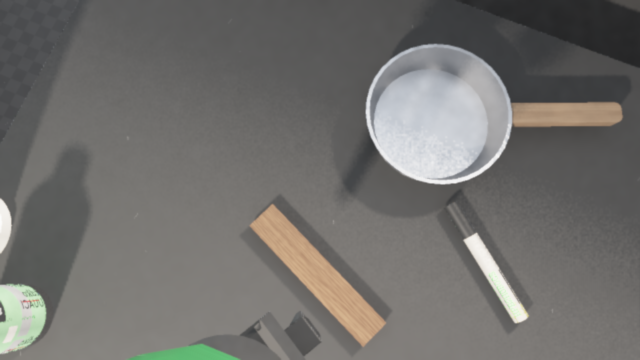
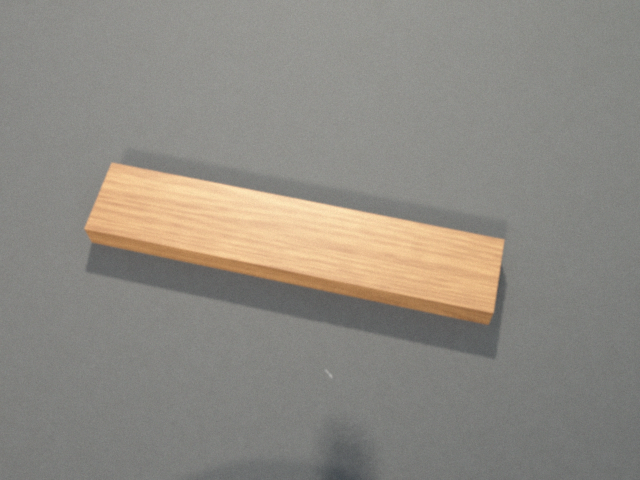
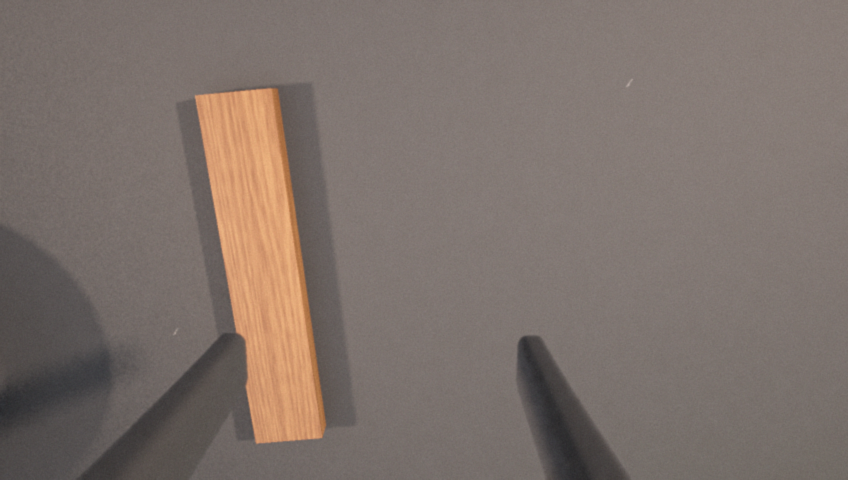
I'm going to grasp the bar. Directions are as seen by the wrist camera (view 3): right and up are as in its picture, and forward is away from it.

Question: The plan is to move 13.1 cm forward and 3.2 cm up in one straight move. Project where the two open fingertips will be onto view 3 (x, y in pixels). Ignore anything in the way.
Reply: (328, 236) and (474, 237)

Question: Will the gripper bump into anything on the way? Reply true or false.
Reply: false
